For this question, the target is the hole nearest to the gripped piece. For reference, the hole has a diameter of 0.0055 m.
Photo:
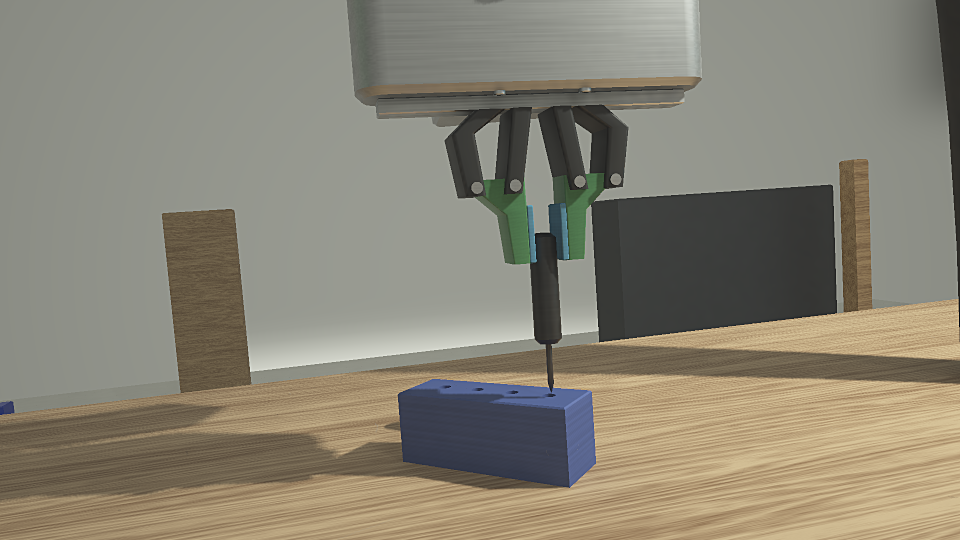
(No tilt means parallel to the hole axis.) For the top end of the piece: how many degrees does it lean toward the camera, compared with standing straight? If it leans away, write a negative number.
-5.7°
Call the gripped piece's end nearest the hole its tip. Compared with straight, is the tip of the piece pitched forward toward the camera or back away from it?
The tip is pitched forward toward the camera.
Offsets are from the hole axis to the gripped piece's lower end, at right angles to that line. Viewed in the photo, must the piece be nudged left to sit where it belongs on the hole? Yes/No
Yes
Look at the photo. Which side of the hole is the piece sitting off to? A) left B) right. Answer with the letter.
B
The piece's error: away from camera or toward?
Toward the camera.
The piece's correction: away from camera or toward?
Away from the camera.
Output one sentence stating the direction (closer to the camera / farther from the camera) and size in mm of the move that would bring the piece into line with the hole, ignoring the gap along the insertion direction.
Move it 3.1 mm farther from the camera.
